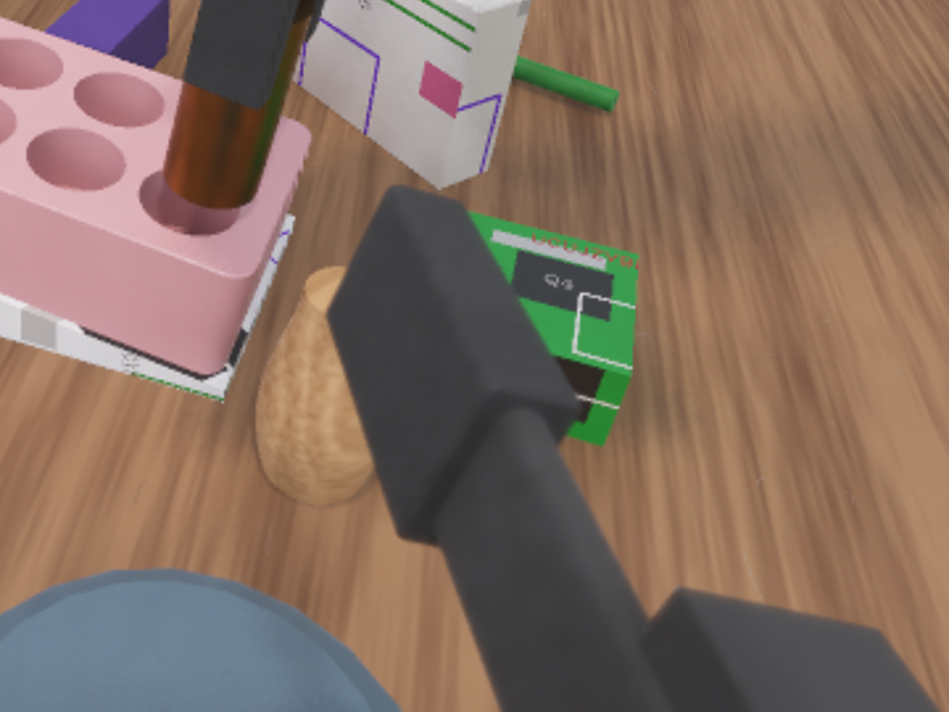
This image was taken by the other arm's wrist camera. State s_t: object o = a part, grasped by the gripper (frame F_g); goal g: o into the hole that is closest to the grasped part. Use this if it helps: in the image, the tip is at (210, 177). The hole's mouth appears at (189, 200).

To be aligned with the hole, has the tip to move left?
Yes
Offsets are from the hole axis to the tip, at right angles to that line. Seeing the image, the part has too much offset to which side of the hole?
The right
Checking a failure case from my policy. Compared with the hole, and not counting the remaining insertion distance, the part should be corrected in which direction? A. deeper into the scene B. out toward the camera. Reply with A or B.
A
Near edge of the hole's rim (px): (180, 233)
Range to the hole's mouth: 26.8 cm
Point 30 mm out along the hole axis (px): (215, 98)
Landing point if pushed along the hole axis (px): (202, 208)
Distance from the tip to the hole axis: 3.8 mm
